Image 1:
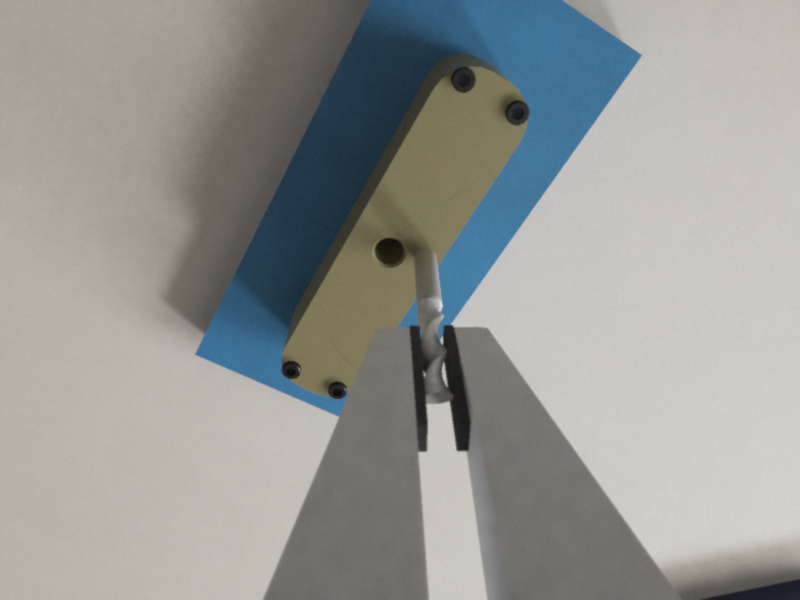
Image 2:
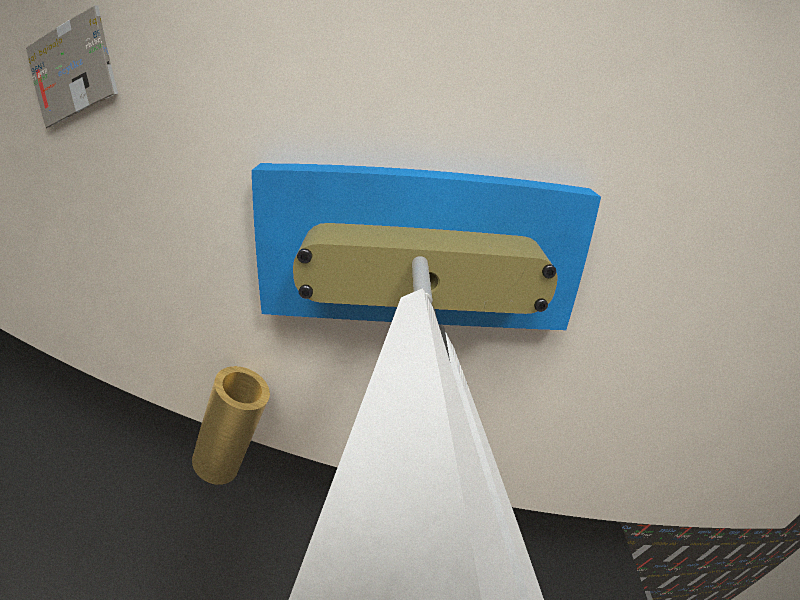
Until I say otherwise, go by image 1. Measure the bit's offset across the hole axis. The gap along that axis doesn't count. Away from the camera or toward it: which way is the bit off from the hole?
away
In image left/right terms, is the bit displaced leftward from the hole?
No
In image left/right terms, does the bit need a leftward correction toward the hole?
Yes
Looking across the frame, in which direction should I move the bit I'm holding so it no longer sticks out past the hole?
To the left.
